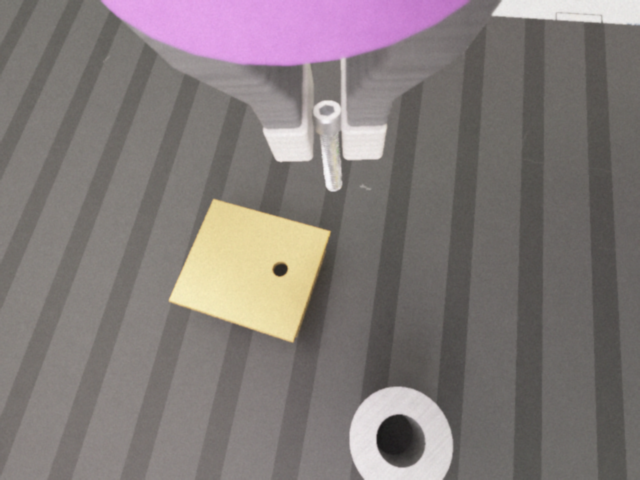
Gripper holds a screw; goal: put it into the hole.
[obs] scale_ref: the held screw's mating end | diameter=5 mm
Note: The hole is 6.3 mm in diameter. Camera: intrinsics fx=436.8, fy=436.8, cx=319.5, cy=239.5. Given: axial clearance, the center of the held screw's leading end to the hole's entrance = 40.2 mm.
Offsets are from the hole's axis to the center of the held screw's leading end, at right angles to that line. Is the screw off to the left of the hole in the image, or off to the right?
It's off to the right.
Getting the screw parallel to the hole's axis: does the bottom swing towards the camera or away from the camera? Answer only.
away
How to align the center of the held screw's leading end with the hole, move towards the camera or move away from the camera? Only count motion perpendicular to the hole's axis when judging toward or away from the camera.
towards
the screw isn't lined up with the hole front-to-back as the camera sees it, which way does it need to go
forward, toward the camera
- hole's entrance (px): [280, 269]
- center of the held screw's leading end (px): [334, 184]
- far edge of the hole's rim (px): [278, 261]
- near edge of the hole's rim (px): [282, 276]
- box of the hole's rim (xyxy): [272, 261, 288, 276]
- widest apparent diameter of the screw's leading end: 16 px
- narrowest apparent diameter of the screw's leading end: 12 px
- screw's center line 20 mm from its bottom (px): [329, 139]
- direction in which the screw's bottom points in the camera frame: [0.09, 0.50, 0.86]
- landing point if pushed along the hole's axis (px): [339, 231]
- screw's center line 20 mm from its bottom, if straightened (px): [330, 150]
